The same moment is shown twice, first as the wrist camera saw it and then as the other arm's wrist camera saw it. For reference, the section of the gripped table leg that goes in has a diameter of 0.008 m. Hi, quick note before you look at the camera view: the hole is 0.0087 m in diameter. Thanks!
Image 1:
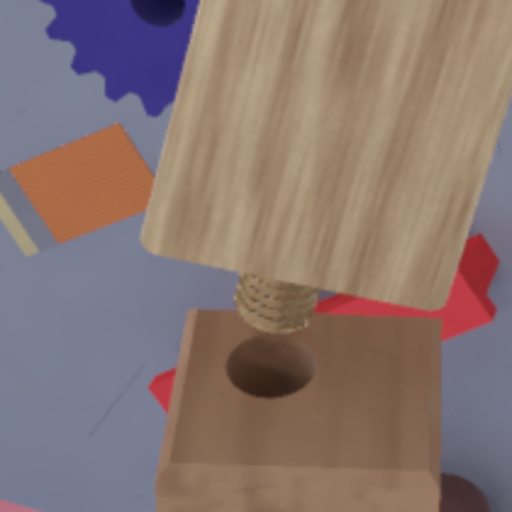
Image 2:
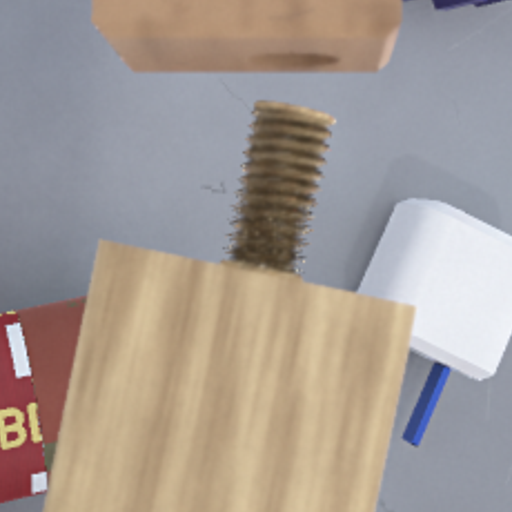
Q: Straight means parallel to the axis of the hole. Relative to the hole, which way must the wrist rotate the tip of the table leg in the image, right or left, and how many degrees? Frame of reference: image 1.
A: Right, 12 degrees

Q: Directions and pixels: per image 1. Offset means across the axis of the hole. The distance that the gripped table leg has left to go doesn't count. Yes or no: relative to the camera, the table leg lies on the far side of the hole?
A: Yes

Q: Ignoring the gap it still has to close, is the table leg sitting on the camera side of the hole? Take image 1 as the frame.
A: No
